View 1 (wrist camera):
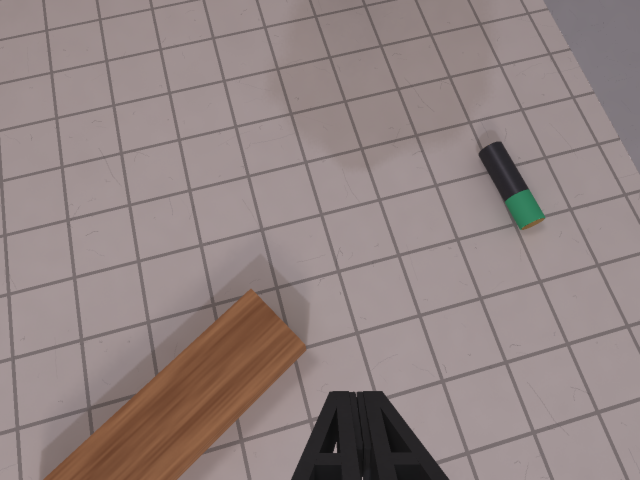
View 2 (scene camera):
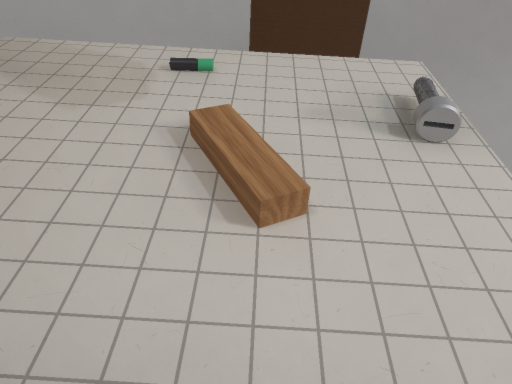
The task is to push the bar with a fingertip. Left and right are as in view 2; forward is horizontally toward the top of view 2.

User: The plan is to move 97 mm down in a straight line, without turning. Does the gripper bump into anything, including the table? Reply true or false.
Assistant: false
